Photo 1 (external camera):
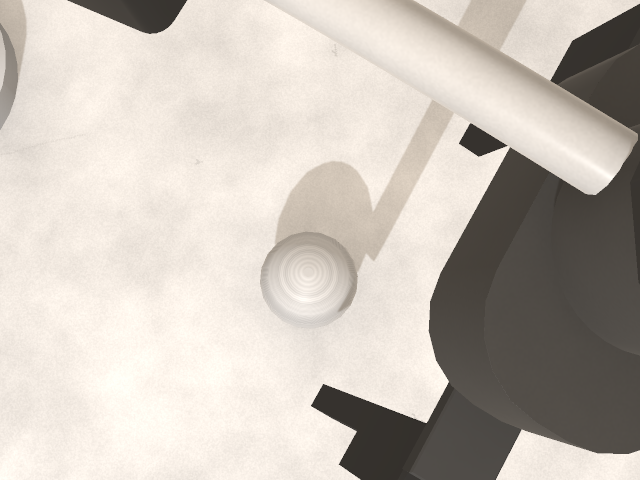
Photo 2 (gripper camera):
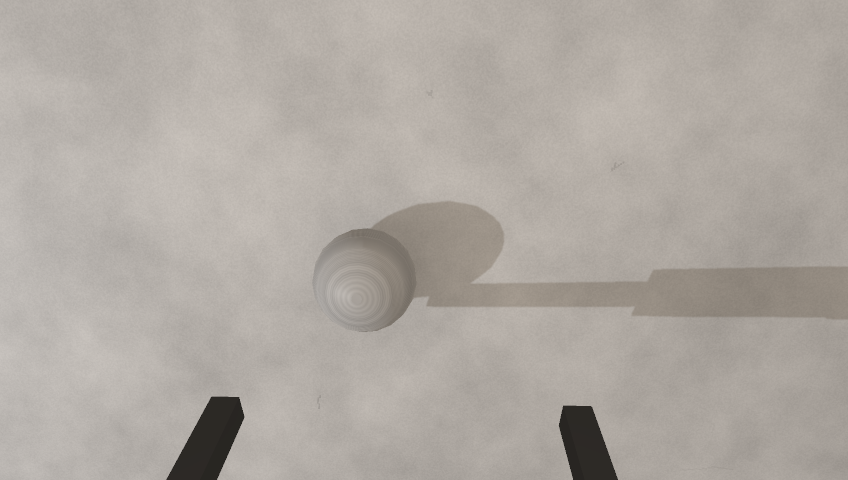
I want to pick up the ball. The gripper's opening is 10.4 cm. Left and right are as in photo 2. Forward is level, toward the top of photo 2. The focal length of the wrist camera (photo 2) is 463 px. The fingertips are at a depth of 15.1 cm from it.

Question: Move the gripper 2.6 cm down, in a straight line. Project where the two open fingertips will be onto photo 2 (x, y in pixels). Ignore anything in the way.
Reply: (270, 365) and (542, 371)

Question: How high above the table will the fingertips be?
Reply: 3.1 cm

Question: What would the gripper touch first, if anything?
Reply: Nothing
